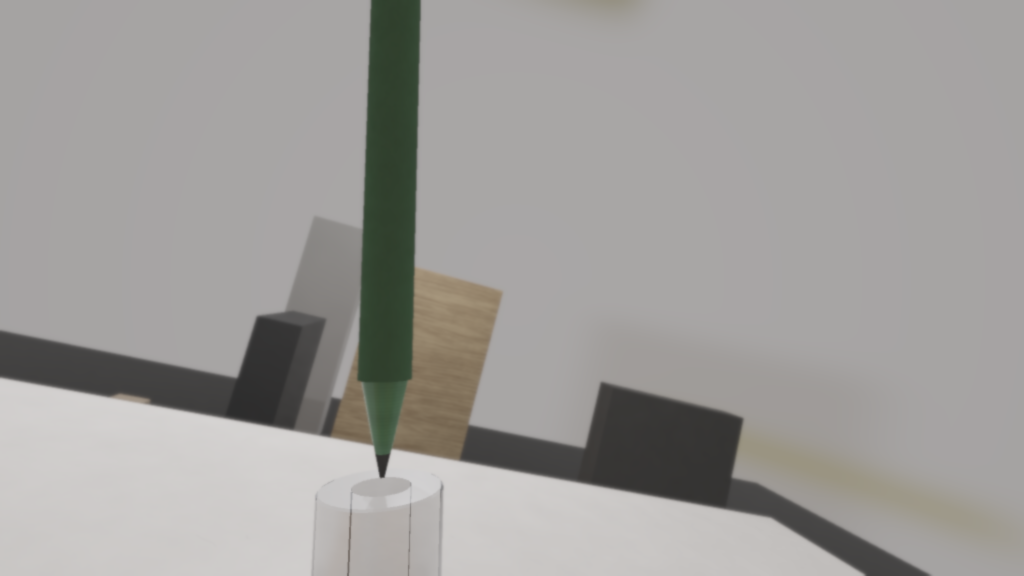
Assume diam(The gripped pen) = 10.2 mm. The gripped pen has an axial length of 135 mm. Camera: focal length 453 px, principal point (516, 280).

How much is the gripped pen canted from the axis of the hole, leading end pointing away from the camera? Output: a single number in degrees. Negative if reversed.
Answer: +1
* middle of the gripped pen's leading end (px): (382, 477)
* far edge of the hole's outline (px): (382, 477)
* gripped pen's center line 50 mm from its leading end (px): (389, 216)
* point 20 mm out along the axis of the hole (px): (385, 376)
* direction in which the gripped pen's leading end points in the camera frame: [0.00, 0.99, -0.10]
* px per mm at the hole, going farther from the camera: 1.8
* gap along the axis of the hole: 1.4 mm
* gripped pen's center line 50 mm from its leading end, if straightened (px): (391, 216)
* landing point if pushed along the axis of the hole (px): (381, 485)
